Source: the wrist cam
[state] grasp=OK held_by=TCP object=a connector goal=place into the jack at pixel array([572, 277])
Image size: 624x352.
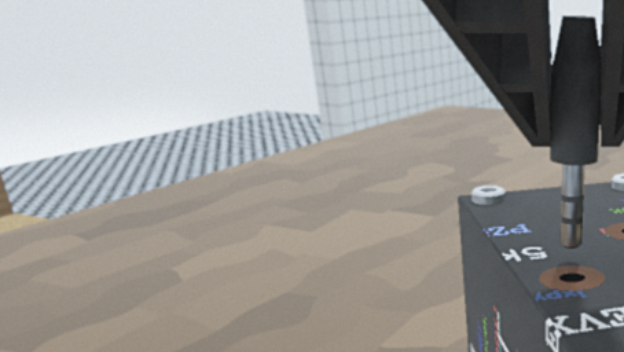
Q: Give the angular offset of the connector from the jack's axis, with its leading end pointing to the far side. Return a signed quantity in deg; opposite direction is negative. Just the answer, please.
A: 0

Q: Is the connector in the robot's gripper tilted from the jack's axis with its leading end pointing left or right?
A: left

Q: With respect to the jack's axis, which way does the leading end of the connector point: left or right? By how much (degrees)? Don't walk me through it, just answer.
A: left, 2°

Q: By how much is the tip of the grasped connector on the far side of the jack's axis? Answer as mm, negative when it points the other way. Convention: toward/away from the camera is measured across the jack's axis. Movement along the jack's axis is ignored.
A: 8

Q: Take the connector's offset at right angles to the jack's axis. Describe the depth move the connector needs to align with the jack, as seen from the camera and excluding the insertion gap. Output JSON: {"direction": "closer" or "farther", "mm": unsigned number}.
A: {"direction": "closer", "mm": 8}

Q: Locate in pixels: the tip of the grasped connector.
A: (570, 246)

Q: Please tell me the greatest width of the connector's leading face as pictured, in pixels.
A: 15 px

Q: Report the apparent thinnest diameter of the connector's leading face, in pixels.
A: 5 px

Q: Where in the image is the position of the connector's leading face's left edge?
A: (563, 245)

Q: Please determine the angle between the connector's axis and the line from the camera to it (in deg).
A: 70°

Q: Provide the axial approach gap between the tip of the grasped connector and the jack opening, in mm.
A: 2 mm

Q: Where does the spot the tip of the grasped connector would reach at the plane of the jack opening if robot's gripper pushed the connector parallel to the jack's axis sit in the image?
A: (570, 259)

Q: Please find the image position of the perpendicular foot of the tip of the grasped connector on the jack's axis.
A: (572, 263)
